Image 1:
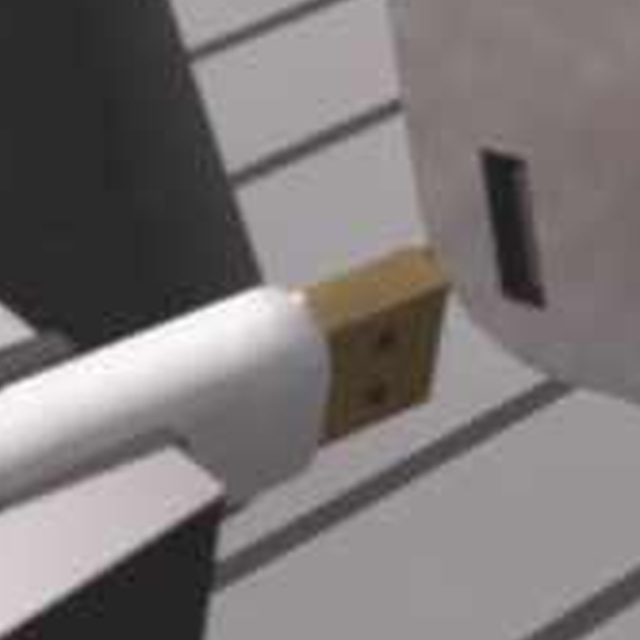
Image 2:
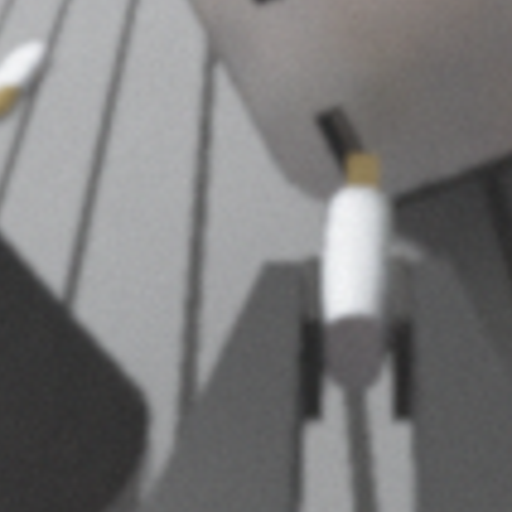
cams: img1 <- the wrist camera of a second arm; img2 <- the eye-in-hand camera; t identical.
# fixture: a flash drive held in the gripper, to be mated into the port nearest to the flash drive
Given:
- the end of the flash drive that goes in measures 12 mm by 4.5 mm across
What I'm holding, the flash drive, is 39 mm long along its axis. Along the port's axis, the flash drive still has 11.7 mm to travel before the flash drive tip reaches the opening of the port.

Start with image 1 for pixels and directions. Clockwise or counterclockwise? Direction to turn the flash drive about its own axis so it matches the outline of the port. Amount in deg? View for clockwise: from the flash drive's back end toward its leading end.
23 degrees counterclockwise

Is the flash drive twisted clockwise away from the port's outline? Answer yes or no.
Yes

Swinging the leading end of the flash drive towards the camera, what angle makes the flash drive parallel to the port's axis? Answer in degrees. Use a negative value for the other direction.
-2

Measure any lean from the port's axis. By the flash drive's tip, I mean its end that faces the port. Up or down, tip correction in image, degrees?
Up 2°

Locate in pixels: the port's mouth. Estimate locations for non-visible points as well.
(512, 229)

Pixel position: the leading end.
(422, 323)

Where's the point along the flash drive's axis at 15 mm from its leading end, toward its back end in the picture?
(252, 394)

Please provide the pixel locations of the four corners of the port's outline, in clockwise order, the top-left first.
(478, 146), (525, 159), (547, 311), (501, 297)

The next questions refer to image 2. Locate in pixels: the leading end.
(364, 189)

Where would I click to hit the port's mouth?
(342, 142)

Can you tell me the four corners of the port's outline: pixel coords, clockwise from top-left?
(311, 115), (341, 104), (373, 169), (344, 179)

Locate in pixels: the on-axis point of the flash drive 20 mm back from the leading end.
(359, 266)

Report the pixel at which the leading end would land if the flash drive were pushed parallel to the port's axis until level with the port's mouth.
(363, 150)

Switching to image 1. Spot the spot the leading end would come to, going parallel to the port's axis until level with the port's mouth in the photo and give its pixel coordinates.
(540, 267)
